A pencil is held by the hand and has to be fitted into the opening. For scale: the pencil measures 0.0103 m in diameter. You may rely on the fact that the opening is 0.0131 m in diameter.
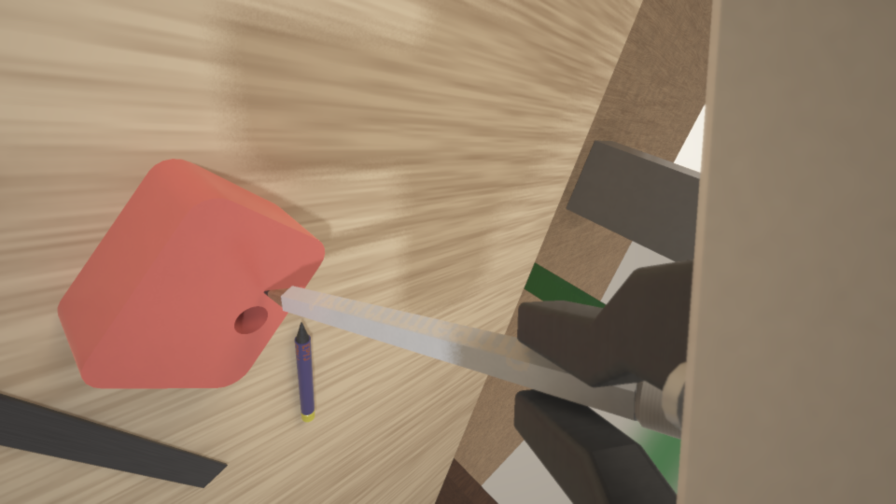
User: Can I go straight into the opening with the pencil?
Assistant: No. Swing the pencil's rear end 14° left and 21° away from the camera, pivoting on its leading end. Move the pencil 10.1 mm left and 9.5 mm away from the camera. Then push it straight in.
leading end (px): (264, 292)
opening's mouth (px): (251, 320)
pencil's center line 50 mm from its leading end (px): (344, 313)
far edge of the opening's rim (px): (259, 328)
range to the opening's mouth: 17.6 cm
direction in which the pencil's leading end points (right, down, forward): [-0.77, -0.07, 0.63]
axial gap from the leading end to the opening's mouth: 1.4 mm
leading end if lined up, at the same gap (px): (253, 322)
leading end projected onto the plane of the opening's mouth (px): (263, 290)
